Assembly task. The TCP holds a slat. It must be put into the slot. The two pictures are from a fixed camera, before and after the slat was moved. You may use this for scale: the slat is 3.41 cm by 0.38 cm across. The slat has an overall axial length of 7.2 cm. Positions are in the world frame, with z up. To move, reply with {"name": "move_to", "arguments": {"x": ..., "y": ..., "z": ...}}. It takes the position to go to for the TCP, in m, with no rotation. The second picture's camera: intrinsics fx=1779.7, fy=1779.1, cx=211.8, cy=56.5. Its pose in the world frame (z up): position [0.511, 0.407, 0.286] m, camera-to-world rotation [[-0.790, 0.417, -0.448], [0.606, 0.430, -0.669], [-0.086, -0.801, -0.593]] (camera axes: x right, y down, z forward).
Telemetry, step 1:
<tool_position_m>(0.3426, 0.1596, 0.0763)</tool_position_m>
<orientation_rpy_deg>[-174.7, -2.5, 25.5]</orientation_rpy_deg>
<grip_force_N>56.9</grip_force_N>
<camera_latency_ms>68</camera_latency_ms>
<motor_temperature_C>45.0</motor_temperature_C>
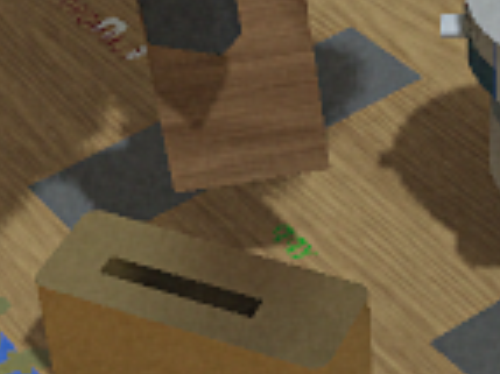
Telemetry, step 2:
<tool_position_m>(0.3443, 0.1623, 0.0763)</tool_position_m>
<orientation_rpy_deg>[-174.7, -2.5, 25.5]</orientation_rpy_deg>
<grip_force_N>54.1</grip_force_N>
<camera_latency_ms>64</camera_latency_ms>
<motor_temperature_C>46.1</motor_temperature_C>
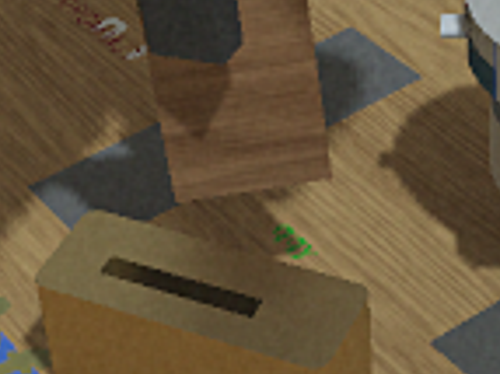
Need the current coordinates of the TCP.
(0.3443, 0.1623, 0.0763)
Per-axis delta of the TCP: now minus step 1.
(0.0017, 0.0027, 0.0000)
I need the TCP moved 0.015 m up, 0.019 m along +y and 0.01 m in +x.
{"name": "move_to", "arguments": {"x": 0.3543, "y": 0.1813, "z": 0.0913}}
